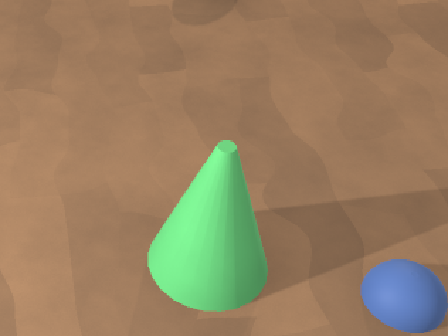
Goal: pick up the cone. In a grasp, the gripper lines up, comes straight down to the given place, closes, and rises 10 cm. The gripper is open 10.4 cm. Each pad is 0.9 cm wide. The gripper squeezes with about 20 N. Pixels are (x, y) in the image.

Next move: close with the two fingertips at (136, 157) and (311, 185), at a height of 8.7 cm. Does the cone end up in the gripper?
Yes.
